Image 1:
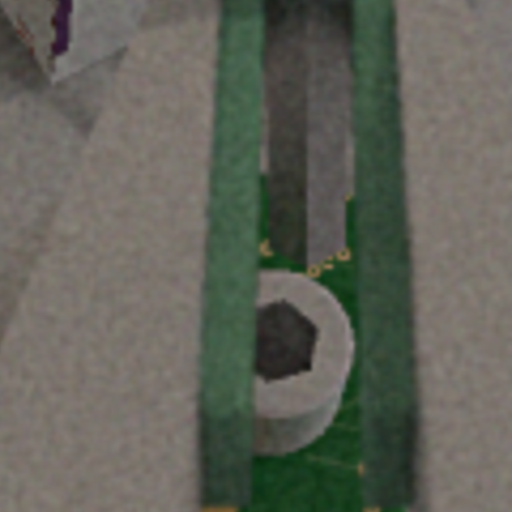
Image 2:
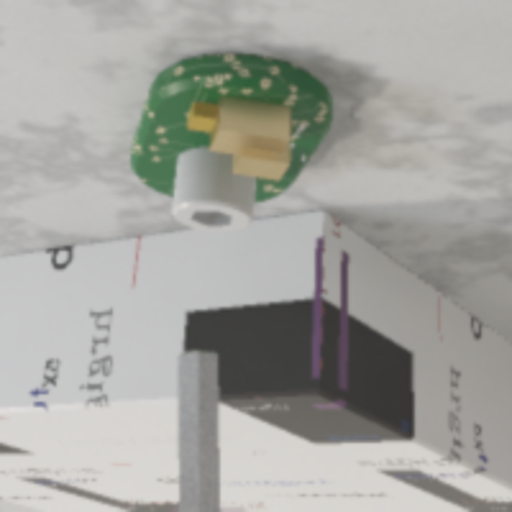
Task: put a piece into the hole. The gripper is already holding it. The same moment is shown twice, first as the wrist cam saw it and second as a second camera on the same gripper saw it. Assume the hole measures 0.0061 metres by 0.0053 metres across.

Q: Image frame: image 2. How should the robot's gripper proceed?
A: Tilt the piece's back end 6 deg to the left, pivoting on its tip. Twist it 11 deg clockwise, as seen from its back end. Shift the piece 1 mm toward the viewer. Then slide it straight in.
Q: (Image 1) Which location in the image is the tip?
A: (307,230)
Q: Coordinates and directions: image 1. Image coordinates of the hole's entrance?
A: (276,340)
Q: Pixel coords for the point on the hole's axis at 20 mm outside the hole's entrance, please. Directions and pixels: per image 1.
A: (306,214)
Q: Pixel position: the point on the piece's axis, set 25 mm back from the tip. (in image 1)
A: (307,35)
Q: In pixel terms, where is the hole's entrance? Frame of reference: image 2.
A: (212,218)
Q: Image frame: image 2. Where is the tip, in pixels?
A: (198,354)
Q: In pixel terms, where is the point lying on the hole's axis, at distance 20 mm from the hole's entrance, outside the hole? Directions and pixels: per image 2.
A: (198,384)
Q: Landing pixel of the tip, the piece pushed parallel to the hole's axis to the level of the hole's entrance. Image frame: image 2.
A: (209,219)
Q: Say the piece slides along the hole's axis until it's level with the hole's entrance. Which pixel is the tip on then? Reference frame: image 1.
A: (282,333)
